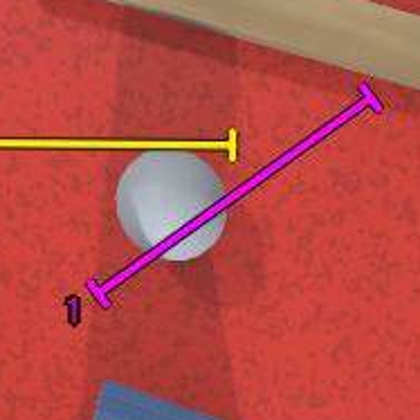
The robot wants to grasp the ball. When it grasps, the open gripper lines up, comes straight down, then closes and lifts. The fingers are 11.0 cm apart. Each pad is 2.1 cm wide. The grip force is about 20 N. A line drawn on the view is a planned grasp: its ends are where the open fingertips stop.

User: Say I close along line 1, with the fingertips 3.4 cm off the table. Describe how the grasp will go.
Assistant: It slips out as the fingers close.
